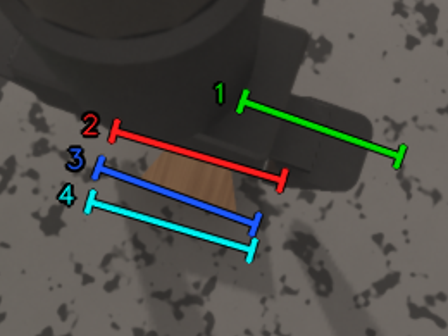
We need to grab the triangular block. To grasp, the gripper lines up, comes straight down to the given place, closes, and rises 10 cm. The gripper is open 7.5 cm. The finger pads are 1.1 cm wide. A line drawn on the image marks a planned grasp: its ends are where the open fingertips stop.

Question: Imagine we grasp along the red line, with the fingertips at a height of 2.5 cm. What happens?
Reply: A finger catches its edge, and pushes it aside.
